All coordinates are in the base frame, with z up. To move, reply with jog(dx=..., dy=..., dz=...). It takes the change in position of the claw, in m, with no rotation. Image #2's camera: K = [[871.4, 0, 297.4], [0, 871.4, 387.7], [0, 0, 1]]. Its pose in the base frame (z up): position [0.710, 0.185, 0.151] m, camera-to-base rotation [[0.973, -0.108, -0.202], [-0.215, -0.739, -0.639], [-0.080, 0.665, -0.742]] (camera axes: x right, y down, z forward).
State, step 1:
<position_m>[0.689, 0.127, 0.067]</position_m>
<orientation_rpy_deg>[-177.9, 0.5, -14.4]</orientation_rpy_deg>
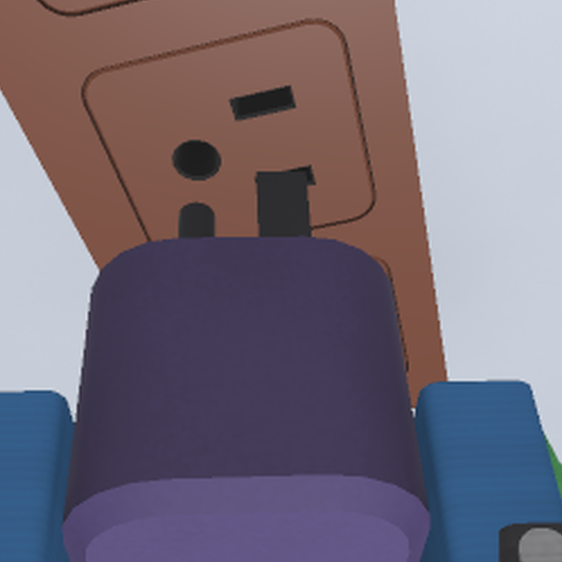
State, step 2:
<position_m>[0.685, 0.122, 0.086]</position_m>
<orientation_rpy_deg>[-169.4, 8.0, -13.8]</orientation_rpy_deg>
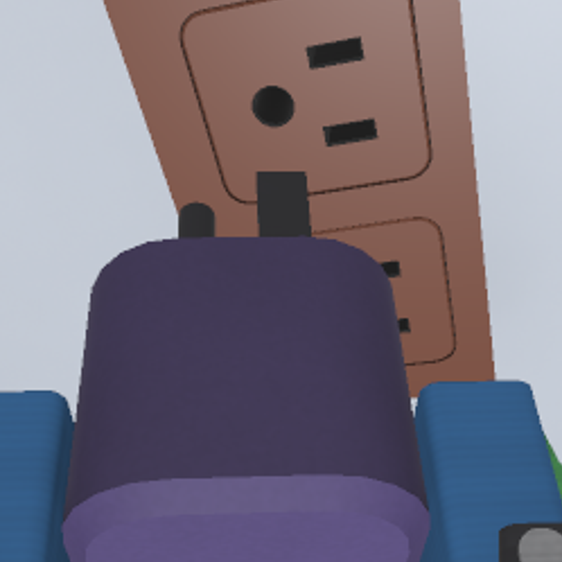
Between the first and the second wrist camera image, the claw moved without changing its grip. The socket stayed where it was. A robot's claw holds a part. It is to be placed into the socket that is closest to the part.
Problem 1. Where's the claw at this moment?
[0.685, 0.122, 0.086]
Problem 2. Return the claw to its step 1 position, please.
jog(dx=0.004, dy=0.005, dz=-0.019)
